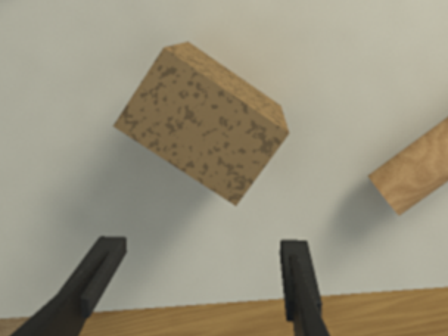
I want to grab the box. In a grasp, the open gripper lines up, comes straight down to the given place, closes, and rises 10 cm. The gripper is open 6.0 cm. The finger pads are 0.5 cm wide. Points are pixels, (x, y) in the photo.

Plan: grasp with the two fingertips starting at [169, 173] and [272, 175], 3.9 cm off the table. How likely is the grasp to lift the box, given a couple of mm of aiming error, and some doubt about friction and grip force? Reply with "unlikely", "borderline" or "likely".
unlikely
